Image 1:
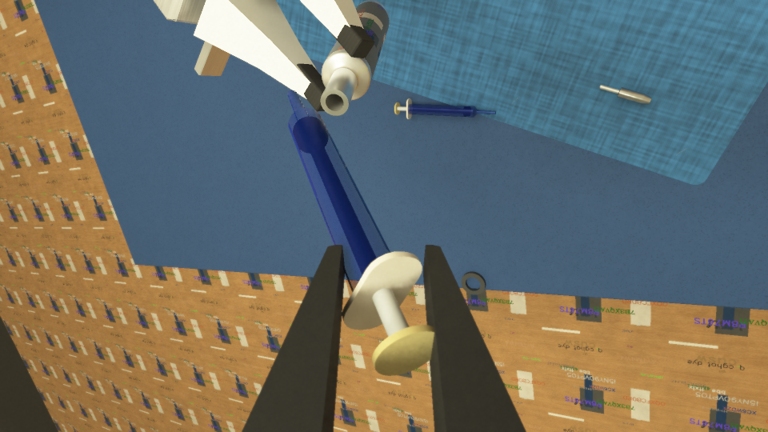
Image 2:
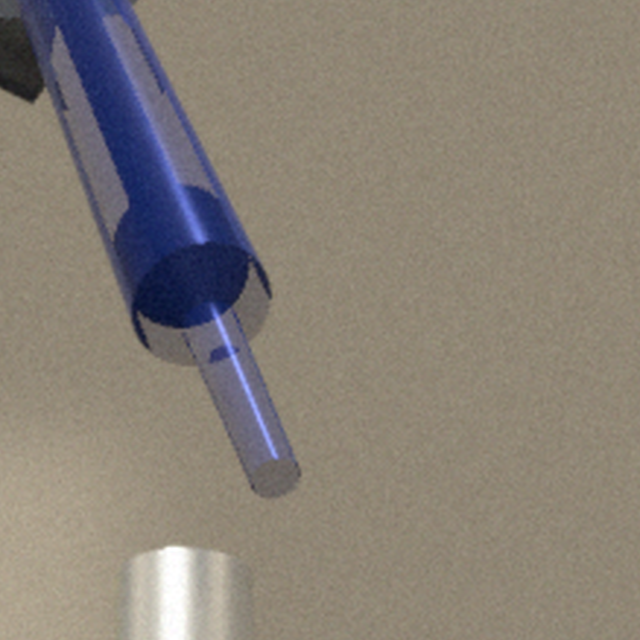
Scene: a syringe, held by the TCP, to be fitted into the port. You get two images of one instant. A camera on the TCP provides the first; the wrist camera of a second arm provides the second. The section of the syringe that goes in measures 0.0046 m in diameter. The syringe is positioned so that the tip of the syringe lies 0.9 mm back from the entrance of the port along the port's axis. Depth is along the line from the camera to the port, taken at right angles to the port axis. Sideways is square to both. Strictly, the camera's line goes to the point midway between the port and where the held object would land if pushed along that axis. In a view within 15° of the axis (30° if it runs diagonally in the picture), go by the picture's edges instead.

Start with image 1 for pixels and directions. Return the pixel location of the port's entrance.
(334, 102)

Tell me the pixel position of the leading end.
(292, 94)

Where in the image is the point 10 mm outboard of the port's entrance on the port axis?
(329, 114)

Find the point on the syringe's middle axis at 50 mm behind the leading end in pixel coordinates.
(324, 166)

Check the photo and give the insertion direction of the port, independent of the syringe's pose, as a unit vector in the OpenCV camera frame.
[0.11, -0.64, 0.76]

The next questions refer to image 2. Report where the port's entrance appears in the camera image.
(184, 578)

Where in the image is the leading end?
(275, 478)

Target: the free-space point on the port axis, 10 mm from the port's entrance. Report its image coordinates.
(184, 467)

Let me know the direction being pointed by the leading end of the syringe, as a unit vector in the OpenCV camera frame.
[0.22, 0.65, -0.73]

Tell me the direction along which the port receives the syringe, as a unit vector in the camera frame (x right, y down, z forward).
[0.00, 0.91, -0.42]

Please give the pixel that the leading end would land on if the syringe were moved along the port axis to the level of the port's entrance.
(276, 489)

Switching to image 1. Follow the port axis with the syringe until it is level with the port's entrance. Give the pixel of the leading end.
(292, 93)

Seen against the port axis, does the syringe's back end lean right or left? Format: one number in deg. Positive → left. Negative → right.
-23

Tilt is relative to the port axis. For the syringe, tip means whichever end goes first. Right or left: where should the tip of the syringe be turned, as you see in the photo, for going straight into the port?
right
